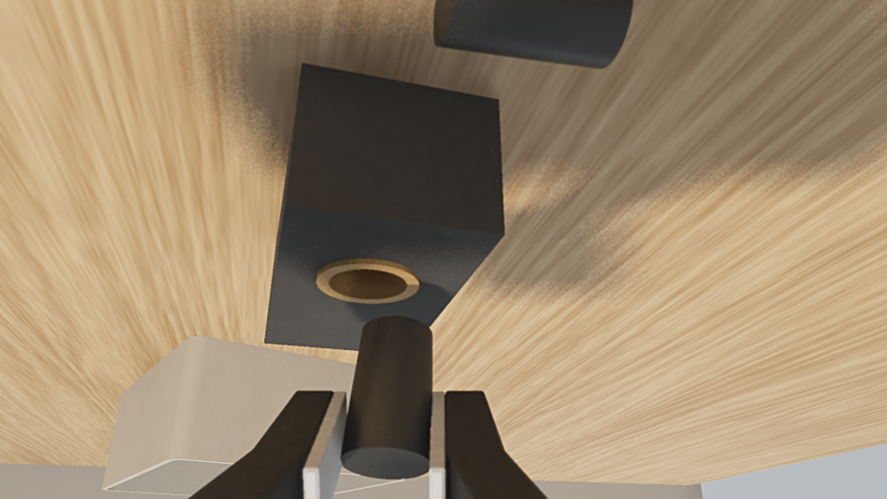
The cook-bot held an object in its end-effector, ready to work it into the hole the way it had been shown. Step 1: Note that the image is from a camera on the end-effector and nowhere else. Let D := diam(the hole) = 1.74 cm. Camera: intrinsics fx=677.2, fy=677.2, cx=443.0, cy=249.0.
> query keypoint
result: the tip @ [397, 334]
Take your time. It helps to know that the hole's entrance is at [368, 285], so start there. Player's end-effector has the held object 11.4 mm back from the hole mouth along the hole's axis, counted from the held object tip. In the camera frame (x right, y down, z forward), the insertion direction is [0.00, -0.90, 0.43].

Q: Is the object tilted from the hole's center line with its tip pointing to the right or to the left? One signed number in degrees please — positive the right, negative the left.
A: 3
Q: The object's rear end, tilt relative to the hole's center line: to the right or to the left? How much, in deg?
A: 3° left
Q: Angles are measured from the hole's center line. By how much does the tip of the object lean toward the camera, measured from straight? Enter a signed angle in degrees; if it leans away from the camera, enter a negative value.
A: -11°
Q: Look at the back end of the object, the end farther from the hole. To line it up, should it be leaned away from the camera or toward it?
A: Away
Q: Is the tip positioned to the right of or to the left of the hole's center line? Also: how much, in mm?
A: 7 mm right
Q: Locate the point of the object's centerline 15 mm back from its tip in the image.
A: [391, 399]
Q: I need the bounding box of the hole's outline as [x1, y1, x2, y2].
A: [328, 269, 407, 299]
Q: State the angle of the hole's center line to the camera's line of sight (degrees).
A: 67
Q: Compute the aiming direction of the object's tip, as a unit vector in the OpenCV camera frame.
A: [0.04, -0.80, 0.60]
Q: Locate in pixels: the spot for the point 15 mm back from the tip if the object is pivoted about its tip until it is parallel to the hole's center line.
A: [395, 404]
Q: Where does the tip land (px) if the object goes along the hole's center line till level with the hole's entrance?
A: [399, 285]
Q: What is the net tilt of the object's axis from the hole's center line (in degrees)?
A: 11
